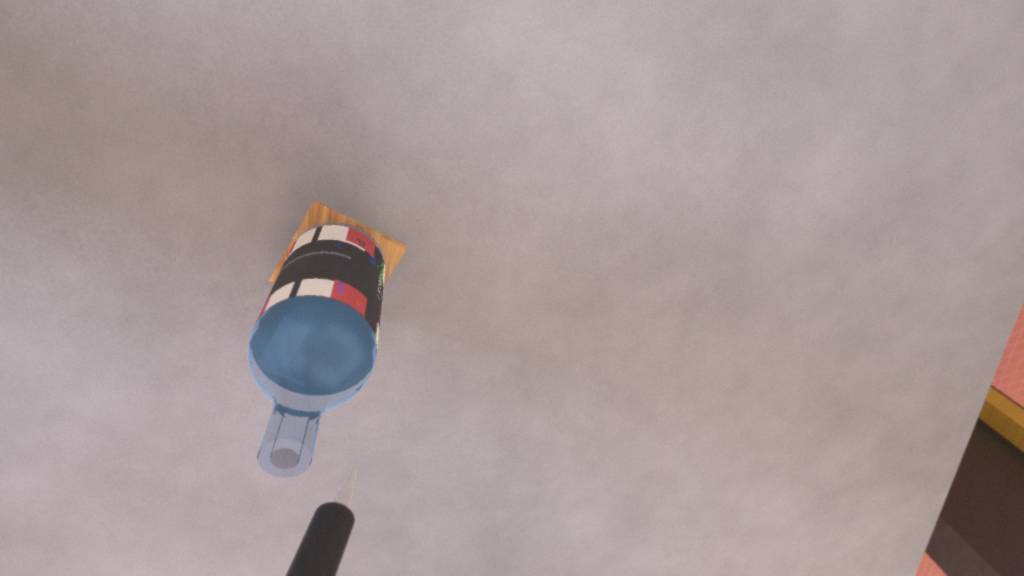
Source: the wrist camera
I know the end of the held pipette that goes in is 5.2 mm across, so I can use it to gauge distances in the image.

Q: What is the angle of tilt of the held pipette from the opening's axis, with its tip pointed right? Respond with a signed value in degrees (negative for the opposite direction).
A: 11
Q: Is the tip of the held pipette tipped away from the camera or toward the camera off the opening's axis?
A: away
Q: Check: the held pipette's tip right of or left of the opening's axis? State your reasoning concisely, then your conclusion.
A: Tip at (355, 467), opening at (284, 458)
Gap along the axis ≈ 1.5 mm
Pushed straight in, it lands at (355, 463)
Its miss has a component of 70.7 px right
Scale that way ≈ 4.17 px/mm
Offset = 70.7 / 4.17 = 17.0 mm
Answer: right
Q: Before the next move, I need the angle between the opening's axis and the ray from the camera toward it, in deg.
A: 45 degrees
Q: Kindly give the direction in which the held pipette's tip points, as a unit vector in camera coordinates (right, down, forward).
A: [0.00, -0.34, 0.94]
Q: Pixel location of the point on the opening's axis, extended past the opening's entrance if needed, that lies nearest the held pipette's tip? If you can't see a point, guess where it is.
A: (283, 463)
